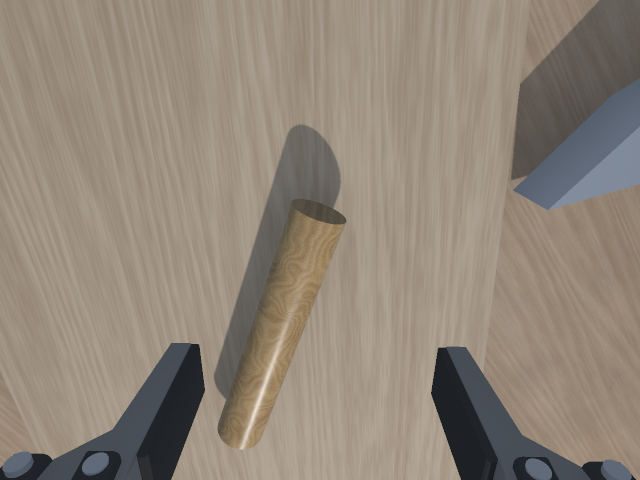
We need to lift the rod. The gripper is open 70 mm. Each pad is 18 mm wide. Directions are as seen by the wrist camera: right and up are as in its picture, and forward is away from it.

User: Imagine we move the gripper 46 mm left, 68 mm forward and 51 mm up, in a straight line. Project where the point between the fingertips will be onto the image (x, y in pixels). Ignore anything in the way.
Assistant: (223, 215)

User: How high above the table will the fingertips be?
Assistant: 5 mm

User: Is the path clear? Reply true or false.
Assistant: false
